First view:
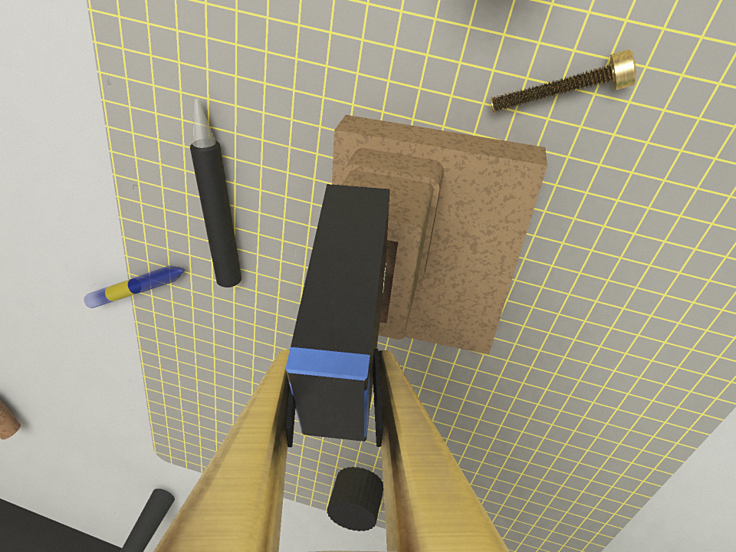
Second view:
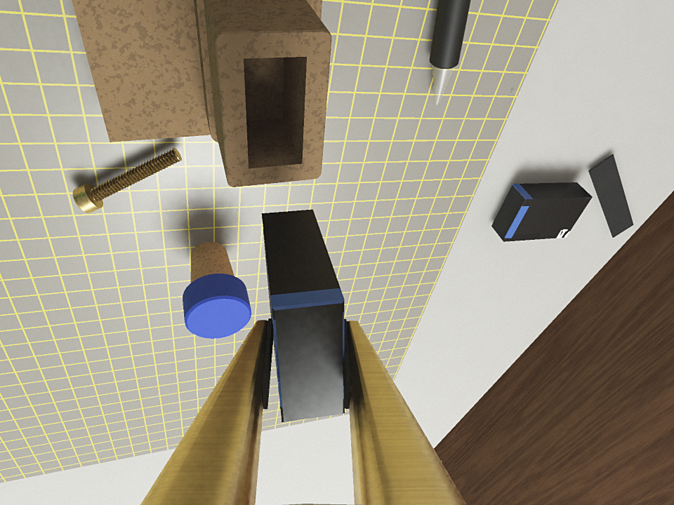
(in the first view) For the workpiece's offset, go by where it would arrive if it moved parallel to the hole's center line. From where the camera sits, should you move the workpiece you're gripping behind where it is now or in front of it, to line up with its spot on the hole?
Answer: Behind
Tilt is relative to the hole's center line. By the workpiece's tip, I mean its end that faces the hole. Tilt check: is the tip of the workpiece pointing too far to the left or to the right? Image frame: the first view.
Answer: left
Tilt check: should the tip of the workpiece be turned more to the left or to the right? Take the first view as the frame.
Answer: right
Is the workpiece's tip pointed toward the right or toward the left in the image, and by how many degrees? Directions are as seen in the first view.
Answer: Toward the left, 11°
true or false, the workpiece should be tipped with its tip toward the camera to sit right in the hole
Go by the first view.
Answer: false
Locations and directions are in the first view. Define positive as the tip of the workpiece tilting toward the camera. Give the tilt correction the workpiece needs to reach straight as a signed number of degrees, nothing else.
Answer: -14
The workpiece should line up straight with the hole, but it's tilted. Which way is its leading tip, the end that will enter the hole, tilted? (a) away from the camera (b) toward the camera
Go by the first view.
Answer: b
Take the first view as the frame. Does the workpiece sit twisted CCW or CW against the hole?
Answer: It sits twisted 2° CCW.
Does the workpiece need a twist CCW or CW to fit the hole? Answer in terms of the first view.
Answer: It needs a 2° twist CW.
